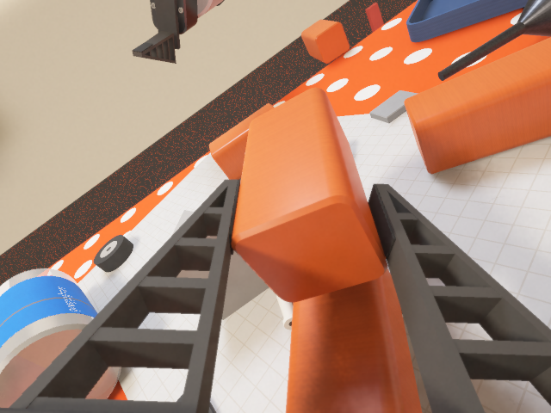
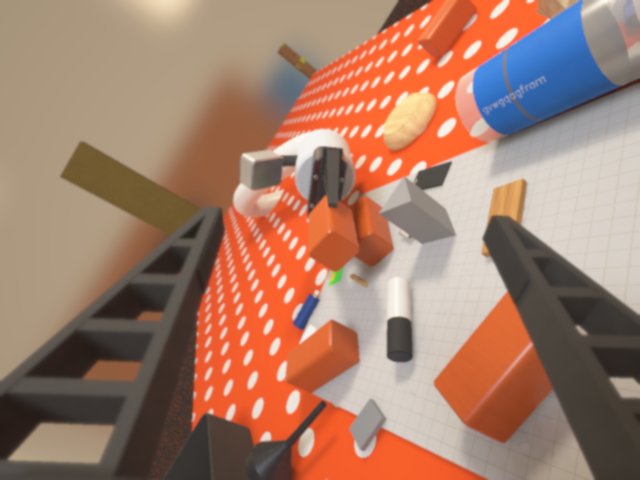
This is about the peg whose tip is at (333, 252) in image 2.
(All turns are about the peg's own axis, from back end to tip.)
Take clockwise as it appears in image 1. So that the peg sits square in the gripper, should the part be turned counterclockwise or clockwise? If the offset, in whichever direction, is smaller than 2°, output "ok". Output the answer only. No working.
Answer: clockwise
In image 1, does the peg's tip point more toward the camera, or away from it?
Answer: away
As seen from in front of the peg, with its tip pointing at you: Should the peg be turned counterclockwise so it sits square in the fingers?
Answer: yes
